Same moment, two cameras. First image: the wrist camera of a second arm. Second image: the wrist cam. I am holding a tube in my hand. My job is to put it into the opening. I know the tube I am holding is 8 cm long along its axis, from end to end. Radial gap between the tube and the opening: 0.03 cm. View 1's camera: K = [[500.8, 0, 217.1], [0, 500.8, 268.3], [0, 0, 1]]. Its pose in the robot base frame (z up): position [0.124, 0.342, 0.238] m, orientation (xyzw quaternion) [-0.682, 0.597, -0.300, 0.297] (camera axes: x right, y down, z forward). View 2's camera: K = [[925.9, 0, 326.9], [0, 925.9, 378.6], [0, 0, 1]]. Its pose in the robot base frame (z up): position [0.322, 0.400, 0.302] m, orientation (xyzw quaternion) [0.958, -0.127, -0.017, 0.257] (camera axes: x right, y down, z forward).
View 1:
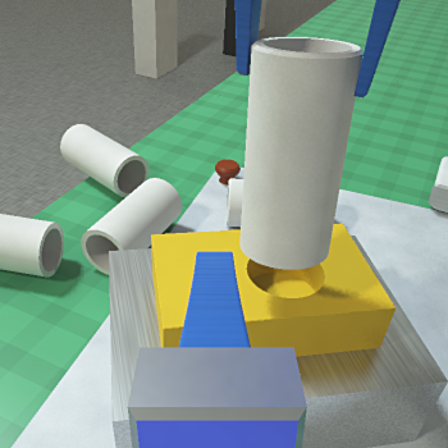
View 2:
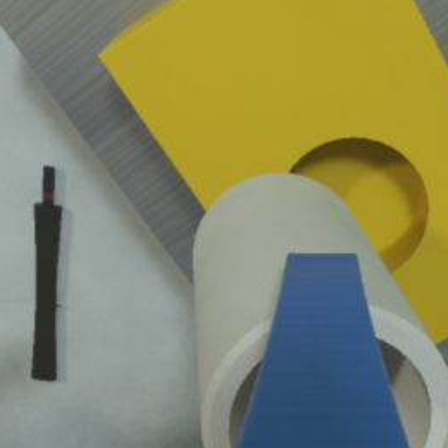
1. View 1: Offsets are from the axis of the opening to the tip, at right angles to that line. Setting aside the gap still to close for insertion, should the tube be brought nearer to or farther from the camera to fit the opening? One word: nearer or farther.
farther
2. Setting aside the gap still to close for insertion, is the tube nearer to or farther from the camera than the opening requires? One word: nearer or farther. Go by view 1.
nearer
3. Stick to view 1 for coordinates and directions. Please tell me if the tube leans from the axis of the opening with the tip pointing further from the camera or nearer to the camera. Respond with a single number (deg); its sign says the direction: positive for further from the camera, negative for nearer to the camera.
-7
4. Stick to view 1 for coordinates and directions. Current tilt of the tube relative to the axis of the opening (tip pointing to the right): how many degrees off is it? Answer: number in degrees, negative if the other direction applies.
3
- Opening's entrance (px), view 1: [285, 271]
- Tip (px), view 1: [284, 245]
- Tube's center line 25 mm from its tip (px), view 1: [290, 191]
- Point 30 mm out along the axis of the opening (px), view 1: [295, 220]
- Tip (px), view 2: [278, 257]
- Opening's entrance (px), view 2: [352, 213]
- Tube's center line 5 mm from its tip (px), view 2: [280, 264]
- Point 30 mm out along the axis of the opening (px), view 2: [360, 259]
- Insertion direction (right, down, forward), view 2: [-0.03, -0.50, 0.87]
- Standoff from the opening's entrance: 28.6 mm
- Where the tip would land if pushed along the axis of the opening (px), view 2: [280, 214]
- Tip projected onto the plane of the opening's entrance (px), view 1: [275, 294]
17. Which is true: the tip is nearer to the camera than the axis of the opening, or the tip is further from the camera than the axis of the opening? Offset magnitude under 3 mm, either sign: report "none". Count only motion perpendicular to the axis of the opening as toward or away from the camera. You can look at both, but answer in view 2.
none
